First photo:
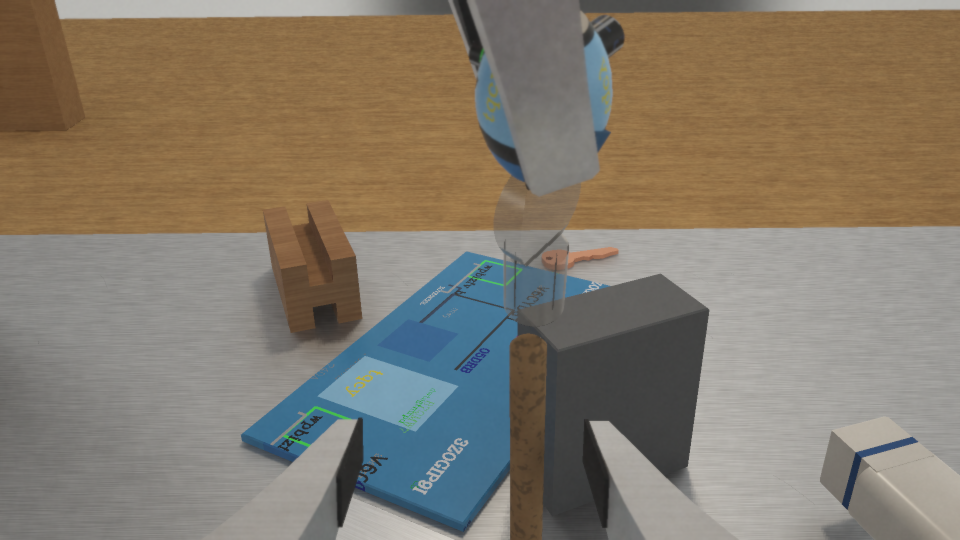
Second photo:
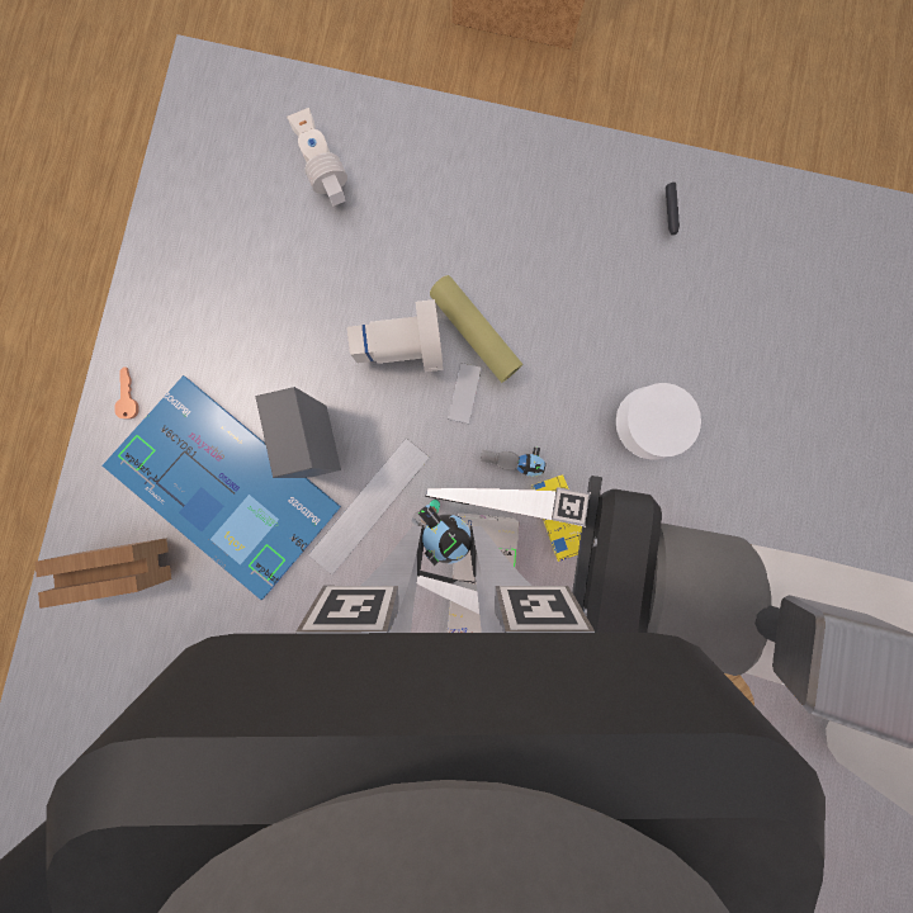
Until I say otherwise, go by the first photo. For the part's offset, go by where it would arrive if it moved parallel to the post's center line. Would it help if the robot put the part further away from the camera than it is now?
No
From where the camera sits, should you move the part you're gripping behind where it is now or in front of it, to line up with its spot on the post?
In front
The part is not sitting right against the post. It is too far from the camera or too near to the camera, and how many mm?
Too far from the camera, by 2.9 mm.
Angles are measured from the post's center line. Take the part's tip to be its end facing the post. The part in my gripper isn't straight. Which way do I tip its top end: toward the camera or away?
Away from the camera.
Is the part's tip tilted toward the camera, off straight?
No.
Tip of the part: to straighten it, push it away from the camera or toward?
Toward
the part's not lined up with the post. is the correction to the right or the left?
to the left
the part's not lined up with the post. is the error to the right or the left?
to the right
